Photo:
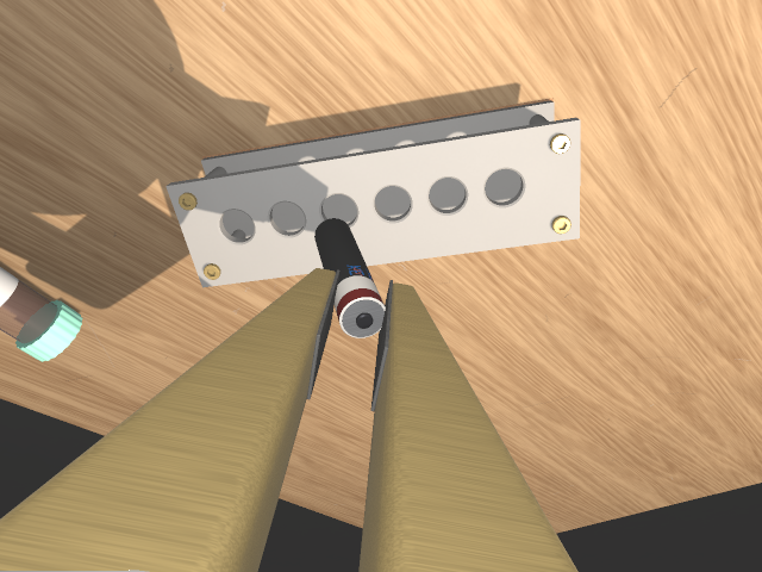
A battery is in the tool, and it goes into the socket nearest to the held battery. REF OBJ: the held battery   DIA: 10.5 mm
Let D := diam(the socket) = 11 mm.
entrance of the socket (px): (338, 212)
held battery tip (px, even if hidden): (332, 234)
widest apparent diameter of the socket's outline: 36 px
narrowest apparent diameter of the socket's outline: 34 px
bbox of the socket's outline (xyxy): [321, 194, 356, 229]
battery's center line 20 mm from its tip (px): (344, 267)
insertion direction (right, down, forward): [0.07, -0.46, 0.88]
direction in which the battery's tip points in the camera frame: [-0.21, -0.49, 0.85]
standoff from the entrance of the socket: 12.5 mm
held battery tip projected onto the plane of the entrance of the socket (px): (338, 219)
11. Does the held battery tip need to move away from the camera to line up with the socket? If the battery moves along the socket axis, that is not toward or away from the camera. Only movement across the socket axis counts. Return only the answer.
no
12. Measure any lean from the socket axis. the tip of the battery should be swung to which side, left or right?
right
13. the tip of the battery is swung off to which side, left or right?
left
